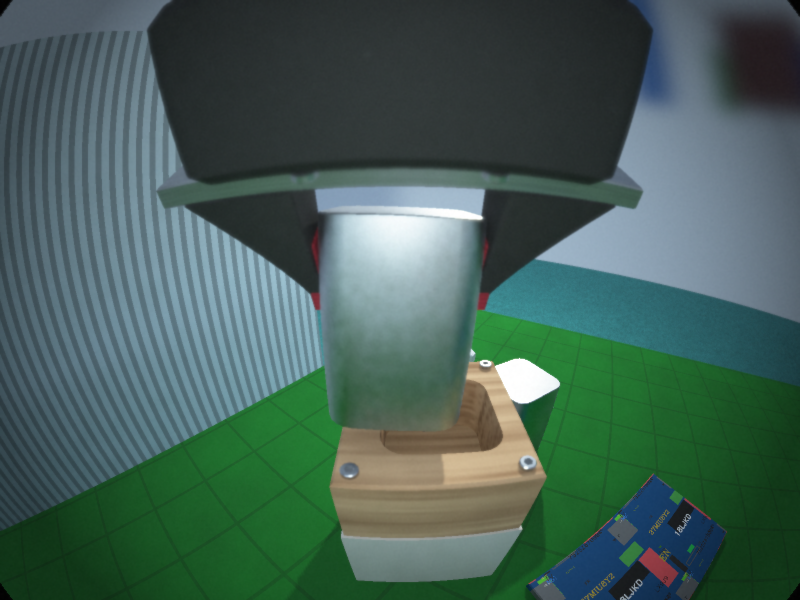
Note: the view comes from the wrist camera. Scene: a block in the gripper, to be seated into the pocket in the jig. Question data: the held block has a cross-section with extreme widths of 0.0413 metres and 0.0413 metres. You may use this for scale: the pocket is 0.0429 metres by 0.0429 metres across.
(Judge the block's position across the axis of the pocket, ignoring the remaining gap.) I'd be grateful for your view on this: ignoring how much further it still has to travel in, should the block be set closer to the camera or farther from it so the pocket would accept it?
farther
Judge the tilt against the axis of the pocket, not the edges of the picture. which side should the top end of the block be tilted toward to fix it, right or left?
left
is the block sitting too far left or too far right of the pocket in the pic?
too far left
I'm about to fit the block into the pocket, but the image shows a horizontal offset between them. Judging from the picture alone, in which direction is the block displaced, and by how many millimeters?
Left, 16.4 mm.
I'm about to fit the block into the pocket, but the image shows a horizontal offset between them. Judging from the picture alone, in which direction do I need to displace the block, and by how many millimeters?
Right, 16.4 mm.
